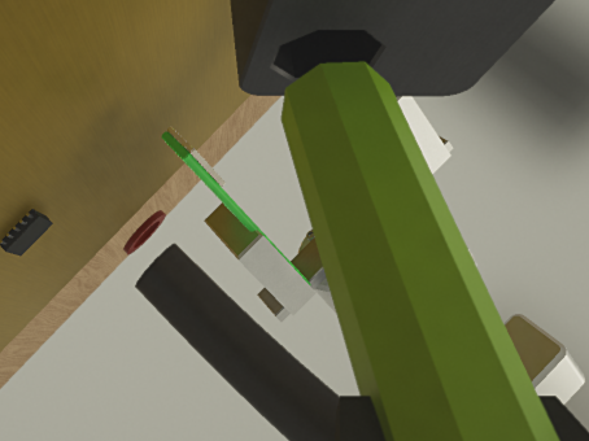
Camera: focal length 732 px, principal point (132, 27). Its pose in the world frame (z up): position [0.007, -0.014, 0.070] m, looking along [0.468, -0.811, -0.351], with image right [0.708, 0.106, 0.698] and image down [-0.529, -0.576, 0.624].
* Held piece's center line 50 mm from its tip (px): (419, 327)
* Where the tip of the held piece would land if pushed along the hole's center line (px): (325, 53)
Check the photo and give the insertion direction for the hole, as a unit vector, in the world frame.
[0.68, 0.06, -0.73]
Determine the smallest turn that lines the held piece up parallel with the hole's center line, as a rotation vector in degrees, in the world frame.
[15, 0, 14]
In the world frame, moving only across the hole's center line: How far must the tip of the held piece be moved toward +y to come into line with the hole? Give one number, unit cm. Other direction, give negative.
-0.17
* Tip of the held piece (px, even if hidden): (333, 99)
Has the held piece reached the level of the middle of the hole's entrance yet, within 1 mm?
No
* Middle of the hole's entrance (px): (326, 57)
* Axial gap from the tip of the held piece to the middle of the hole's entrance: 1.10 cm
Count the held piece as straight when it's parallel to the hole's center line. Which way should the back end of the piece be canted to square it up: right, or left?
It should be canted left.
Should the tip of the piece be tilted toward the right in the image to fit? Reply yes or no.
yes
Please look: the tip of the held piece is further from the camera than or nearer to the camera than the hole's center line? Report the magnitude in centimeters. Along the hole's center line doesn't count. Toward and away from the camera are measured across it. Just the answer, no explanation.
Nearer, 0.20 cm
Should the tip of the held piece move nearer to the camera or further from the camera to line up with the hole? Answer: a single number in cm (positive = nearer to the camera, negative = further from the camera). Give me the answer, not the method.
-0.20
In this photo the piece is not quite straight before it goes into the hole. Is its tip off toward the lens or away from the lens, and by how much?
Away from the lens, 19°
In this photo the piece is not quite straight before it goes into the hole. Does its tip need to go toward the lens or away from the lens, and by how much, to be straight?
Toward the lens, 19°
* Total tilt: 20°
